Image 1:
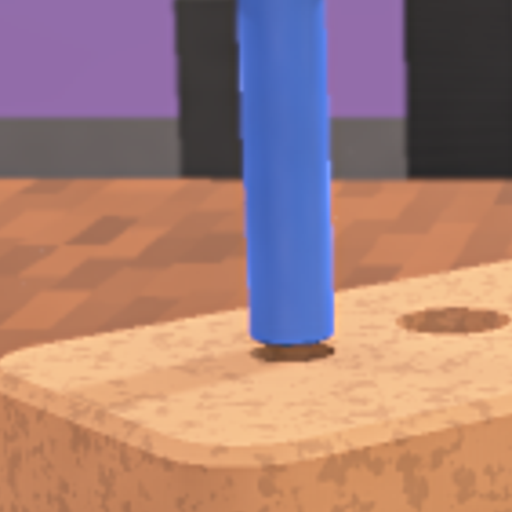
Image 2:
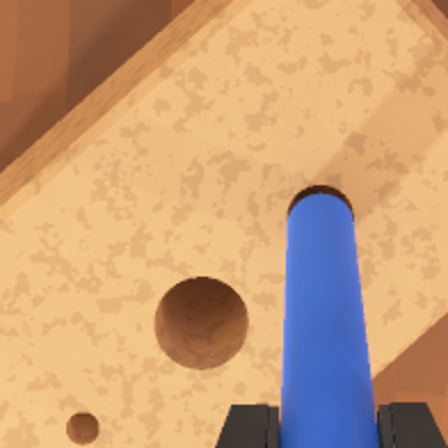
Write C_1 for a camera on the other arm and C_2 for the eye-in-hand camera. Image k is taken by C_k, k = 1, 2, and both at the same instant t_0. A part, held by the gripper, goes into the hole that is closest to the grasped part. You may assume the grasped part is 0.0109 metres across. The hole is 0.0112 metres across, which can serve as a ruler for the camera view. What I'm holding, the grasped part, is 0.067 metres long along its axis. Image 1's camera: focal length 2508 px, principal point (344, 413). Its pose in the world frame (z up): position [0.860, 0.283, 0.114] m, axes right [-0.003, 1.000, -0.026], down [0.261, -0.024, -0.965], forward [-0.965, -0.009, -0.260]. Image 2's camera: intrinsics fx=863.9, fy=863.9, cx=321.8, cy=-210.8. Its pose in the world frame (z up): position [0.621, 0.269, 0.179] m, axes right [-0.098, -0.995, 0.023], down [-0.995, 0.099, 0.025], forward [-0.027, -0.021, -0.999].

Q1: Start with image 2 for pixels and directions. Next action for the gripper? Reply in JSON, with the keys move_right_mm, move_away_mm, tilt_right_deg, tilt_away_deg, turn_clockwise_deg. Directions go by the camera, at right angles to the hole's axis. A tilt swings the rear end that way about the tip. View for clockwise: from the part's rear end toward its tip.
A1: {"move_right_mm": 0.0, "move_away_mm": -0.1, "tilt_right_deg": 0, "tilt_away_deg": 0, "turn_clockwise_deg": 0}
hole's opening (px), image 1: (292, 352)
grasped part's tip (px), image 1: (292, 337)
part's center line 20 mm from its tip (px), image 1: (287, 182)
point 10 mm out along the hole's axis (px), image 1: (290, 275)
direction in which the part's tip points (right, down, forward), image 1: [0.03, 0.96, 0.27]
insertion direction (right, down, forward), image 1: [0.03, 0.97, 0.26]
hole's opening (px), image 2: (320, 218)
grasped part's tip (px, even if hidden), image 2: (320, 225)
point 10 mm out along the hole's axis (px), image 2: (321, 251)
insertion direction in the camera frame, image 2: [-0.02, -0.02, 1.00]
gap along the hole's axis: 2 mm
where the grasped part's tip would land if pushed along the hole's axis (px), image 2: (320, 218)
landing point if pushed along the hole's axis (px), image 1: (292, 351)
